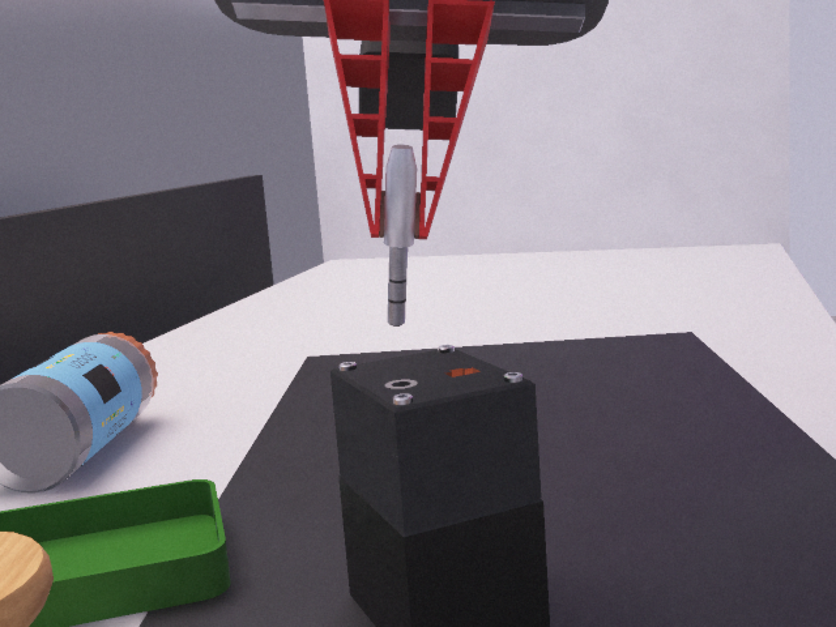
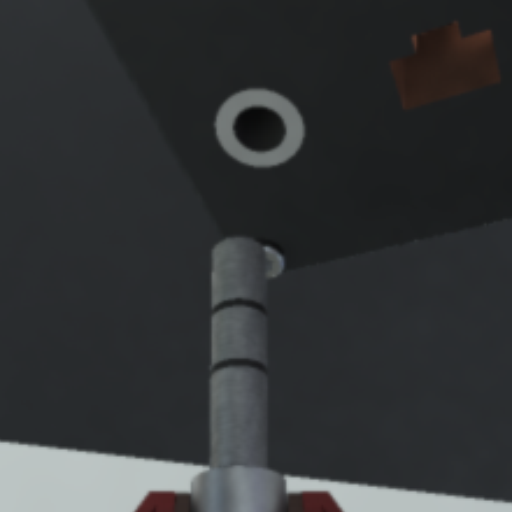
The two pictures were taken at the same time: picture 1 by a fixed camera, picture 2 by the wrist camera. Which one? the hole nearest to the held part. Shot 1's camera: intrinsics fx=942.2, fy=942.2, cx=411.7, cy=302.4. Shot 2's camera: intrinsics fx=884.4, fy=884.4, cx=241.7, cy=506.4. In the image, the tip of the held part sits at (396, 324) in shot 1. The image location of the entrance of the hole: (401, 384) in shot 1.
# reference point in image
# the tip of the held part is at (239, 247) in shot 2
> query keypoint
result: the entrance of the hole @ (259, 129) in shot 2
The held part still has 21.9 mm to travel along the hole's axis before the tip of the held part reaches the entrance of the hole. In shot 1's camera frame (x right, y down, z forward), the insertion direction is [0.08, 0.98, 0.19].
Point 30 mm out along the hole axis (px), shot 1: (394, 301)
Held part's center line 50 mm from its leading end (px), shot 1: (400, 185)
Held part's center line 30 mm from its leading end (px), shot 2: (239, 483)
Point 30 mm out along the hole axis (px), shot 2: (231, 298)
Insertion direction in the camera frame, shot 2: [0.12, -0.86, 0.50]
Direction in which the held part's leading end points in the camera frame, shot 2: [0.00, -0.95, 0.32]
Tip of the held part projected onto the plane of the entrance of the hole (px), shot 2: (258, 128)
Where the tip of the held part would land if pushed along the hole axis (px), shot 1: (400, 384)
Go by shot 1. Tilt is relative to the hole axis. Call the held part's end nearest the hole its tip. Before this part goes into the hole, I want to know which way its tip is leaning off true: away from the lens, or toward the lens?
Away from the lens
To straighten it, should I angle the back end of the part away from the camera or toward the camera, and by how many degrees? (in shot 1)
Away from the camera, 12 degrees
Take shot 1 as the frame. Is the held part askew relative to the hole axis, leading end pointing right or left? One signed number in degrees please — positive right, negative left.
-6
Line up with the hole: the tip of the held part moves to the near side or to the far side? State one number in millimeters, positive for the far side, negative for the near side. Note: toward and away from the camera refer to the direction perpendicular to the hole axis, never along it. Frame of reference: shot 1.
0
